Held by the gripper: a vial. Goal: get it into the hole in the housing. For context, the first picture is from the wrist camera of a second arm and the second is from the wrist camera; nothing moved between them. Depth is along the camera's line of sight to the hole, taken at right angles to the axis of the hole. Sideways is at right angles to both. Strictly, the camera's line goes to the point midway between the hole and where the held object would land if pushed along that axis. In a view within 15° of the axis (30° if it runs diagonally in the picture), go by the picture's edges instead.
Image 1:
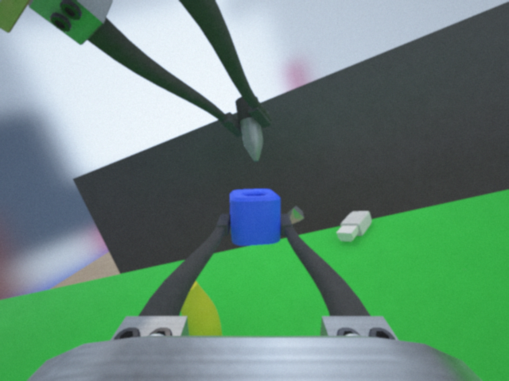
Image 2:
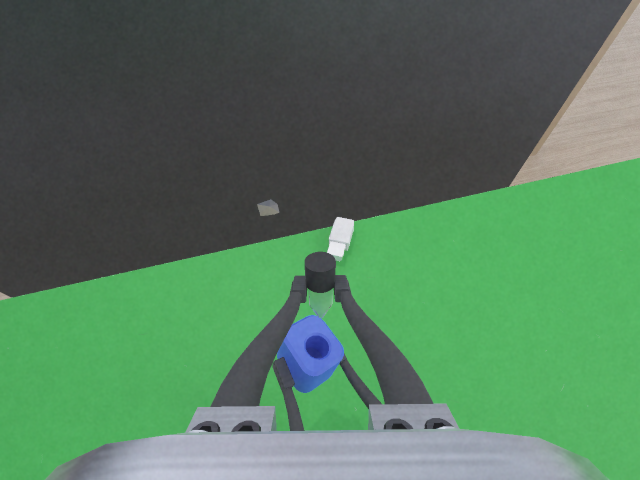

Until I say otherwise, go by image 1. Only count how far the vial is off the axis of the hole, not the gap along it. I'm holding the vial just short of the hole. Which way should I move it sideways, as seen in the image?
Left.
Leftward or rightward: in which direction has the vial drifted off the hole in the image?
Rightward
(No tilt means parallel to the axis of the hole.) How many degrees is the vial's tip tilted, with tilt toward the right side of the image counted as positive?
8°
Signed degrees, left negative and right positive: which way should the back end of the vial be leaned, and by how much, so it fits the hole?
+8°
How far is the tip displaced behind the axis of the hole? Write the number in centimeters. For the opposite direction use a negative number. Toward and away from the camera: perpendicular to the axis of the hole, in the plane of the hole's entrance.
0.76
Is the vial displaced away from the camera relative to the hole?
Yes
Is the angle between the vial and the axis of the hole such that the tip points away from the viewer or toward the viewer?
toward
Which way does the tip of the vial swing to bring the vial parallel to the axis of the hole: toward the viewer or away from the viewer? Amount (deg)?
14° away
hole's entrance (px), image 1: (254, 193)
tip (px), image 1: (256, 160)
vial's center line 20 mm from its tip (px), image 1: (251, 129)
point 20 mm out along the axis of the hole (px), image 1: (254, 159)
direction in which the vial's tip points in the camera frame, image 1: [0.16, 0.98, -0.08]
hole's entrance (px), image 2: (317, 345)
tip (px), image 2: (320, 316)
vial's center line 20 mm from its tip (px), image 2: (320, 289)
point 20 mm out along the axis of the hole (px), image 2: (326, 327)
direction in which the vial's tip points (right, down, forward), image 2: [0.01, 0.81, 0.59]
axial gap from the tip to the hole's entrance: 1.90 cm
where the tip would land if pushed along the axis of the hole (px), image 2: (313, 333)
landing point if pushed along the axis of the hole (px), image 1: (256, 191)
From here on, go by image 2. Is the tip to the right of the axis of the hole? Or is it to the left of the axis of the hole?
left
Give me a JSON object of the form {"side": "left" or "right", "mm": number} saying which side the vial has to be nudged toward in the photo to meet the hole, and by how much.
{"side": "right", "mm": 5.2}
